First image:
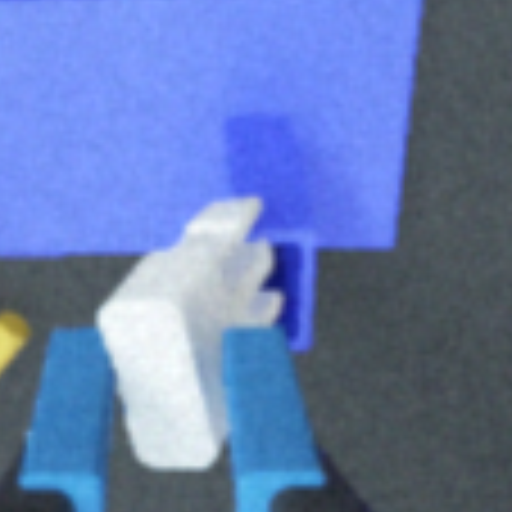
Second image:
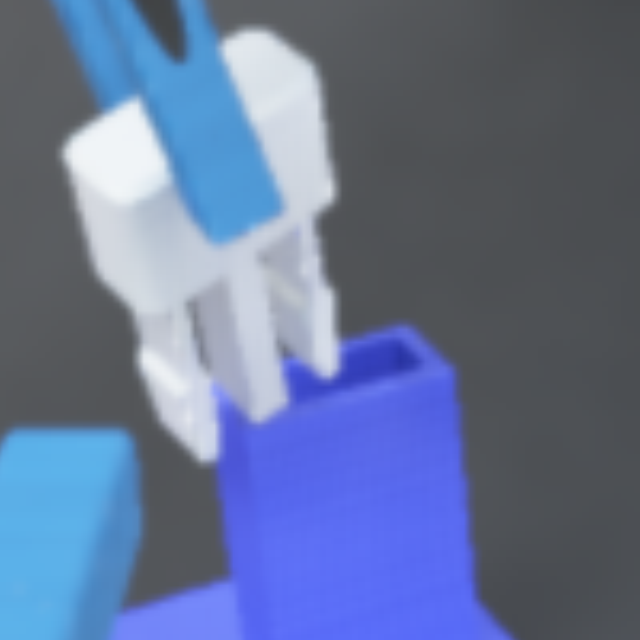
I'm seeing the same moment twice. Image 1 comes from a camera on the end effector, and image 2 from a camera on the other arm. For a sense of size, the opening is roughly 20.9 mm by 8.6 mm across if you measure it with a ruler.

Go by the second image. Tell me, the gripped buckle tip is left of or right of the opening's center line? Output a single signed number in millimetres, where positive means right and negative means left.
-9
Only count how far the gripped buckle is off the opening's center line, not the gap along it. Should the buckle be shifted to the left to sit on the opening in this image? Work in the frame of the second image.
No
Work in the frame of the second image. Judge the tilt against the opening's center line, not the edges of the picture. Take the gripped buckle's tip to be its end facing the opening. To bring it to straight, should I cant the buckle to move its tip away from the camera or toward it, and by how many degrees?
Tip toward the camera, 21°
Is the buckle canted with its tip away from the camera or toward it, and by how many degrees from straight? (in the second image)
Tip away from the camera, 21°
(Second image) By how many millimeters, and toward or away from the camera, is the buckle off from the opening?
8 mm toward the camera.
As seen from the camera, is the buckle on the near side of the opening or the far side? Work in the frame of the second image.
near
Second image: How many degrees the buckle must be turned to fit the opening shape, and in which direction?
15° clockwise
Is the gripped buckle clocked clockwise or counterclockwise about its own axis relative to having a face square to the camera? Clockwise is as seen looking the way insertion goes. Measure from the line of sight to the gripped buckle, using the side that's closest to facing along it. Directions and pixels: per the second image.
counterclockwise
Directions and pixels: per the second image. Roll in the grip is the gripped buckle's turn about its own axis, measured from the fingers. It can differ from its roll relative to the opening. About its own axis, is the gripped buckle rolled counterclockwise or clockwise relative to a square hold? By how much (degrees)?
counterclockwise, 13°
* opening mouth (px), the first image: (274, 295)
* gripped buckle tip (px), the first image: (246, 253)
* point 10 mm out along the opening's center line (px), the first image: (280, 332)
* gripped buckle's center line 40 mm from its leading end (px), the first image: (164, 376)
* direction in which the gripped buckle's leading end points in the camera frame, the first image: [0.38, -0.40, 0.84]
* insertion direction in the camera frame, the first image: [0.04, -0.56, 0.83]
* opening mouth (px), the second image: (328, 375)
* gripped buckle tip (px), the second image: (250, 394)
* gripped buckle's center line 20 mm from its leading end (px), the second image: (224, 271)
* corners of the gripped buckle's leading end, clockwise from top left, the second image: (161, 420), (292, 329), (338, 369), (206, 463)
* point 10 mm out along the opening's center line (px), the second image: (319, 295)
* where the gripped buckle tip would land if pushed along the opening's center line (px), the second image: (253, 421)
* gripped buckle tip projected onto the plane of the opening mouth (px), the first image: (245, 241)
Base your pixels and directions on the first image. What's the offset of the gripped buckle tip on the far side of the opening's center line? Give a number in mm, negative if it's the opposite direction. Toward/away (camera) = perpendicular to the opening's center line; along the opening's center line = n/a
-12
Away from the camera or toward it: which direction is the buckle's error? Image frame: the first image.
Toward the camera.
